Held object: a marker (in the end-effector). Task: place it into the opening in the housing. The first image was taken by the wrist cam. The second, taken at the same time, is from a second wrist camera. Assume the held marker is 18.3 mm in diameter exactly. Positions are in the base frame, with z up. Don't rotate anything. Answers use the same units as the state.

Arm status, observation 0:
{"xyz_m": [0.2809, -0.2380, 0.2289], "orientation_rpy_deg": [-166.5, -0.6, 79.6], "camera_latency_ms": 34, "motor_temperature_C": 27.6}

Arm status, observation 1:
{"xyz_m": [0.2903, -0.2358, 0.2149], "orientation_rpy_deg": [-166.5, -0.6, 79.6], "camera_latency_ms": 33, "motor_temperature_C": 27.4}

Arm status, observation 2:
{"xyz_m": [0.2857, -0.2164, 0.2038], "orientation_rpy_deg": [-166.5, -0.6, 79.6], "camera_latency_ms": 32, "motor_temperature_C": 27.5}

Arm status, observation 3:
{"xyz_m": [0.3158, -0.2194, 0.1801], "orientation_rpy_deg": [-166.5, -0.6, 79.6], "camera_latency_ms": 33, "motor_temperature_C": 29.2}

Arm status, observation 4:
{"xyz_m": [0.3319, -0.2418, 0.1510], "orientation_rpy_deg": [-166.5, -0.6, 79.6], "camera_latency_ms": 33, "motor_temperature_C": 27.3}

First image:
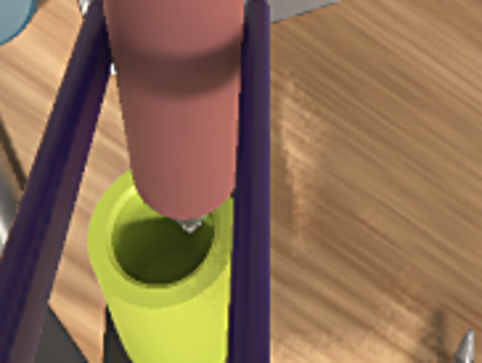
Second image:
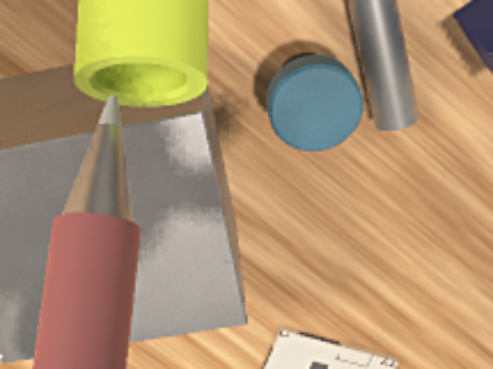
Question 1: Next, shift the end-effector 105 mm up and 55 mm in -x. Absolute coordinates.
[0.2769, -0.2418, 0.2560]

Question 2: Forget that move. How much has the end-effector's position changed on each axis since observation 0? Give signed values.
[0.0510, -0.0038, -0.0779]

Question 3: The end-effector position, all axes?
[0.3319, -0.2418, 0.1510]
